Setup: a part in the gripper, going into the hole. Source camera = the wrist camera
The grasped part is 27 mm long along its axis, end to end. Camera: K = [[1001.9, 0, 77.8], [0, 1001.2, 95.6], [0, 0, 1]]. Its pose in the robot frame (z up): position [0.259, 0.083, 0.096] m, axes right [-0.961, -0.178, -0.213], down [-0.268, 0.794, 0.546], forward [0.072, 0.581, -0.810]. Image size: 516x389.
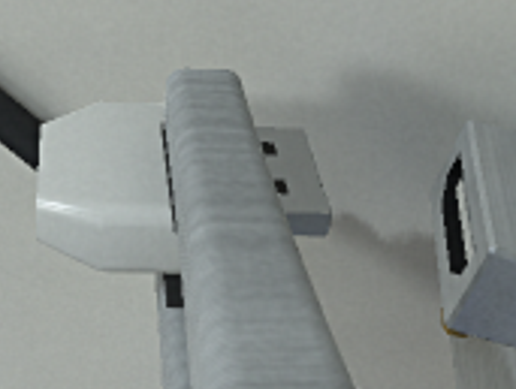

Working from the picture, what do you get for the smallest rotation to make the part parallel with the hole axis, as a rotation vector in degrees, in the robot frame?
[0, 12, -9]

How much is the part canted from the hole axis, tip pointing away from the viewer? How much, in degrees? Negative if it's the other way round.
+5

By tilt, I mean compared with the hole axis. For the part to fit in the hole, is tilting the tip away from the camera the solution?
No

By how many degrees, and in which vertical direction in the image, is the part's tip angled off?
14° up

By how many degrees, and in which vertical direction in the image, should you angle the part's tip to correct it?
14° down

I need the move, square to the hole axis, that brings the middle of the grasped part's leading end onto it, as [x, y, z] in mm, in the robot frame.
[0.0, -2.6, 2.1]

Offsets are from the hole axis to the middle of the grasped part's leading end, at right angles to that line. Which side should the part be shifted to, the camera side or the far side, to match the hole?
The camera side, 3.2 mm.

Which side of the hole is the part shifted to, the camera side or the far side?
The far side, 3.2 mm.

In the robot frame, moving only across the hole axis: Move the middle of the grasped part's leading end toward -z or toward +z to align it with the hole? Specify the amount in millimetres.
2.1 mm +z

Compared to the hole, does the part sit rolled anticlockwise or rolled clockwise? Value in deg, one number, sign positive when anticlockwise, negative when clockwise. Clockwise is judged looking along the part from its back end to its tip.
+3

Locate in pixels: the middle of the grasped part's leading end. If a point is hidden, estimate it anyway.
x=314, y=186

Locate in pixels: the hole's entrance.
x=456, y=217

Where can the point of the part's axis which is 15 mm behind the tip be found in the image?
x=162, y=183

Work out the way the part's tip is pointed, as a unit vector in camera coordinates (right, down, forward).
[1.00, 0.02, 0.01]

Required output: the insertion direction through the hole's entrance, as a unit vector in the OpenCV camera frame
[0.96, 0.27, -0.07]

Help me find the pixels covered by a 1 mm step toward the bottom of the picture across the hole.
10.6

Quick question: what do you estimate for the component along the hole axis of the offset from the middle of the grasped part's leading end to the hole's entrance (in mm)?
12.9

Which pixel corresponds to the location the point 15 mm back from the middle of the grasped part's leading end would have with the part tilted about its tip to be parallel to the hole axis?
x=167, y=145

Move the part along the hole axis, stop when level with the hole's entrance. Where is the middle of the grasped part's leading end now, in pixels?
x=443, y=222

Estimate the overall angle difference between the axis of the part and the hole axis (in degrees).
15
